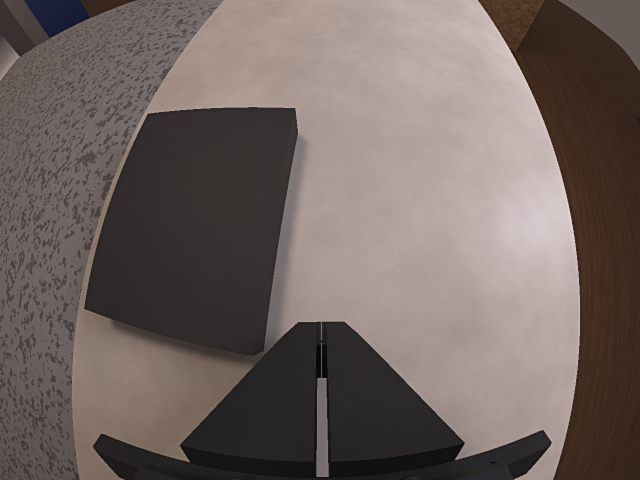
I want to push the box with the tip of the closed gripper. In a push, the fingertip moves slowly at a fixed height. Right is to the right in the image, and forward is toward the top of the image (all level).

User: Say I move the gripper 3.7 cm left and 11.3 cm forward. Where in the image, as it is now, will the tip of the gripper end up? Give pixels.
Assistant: (254, 120)

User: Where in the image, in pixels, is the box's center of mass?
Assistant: (187, 212)

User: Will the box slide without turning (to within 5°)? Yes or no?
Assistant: No
